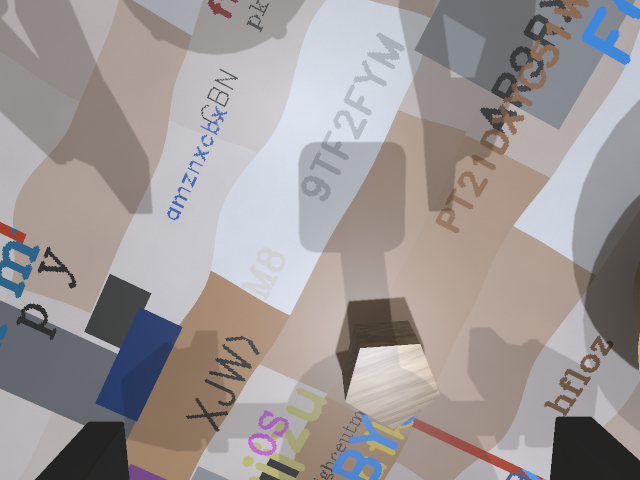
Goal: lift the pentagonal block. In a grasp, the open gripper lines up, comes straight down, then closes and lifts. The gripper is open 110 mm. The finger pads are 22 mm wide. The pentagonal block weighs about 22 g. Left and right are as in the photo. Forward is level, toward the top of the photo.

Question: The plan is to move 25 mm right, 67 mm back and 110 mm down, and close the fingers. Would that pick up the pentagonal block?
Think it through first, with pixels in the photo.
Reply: Open fingertips: [271, 438] and [486, 436]
Their height above the table: 10 mm
Way in: clear.
Between the pads: nothing. They close 6 mm to the side of it.
Answer: No

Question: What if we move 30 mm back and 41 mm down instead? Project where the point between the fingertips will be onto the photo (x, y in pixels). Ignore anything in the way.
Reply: [334, 460]

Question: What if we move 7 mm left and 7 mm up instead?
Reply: [313, 476]

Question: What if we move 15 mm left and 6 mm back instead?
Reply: [282, 479]

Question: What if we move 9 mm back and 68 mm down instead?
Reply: [332, 370]
